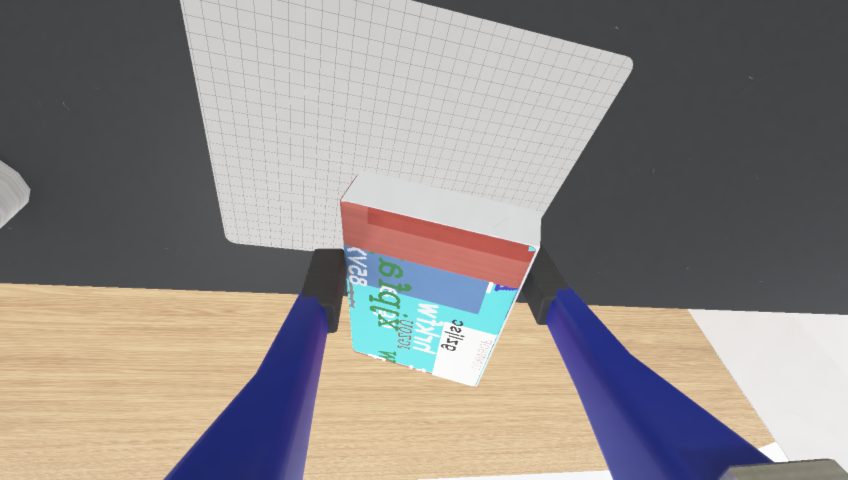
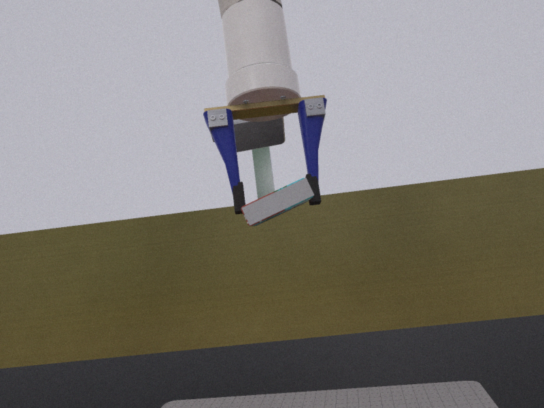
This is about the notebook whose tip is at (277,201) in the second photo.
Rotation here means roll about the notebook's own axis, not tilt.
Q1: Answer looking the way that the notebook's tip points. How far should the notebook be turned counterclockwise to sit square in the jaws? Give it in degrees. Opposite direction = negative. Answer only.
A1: 18.3
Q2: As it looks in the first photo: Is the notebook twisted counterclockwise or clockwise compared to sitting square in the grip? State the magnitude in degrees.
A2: 18.3° clockwise
